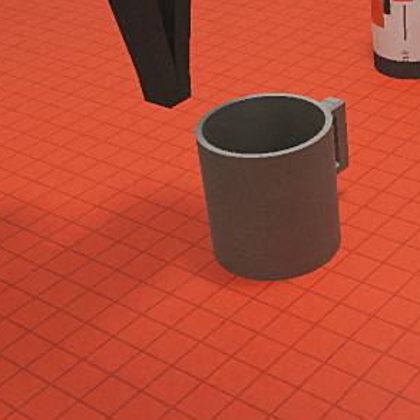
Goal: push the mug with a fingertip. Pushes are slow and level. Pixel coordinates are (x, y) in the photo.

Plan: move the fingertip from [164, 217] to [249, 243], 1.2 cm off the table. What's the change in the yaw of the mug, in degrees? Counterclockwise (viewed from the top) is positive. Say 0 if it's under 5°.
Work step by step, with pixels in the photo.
In the photo, it goes mostly right.
The center of mass is at [278, 189]. Projected to the push's height, it's at [281, 219].
The push's line passes below the center of mass.
Pushing right, below the center of mass, turns it counterclockwise.
Answer: 25
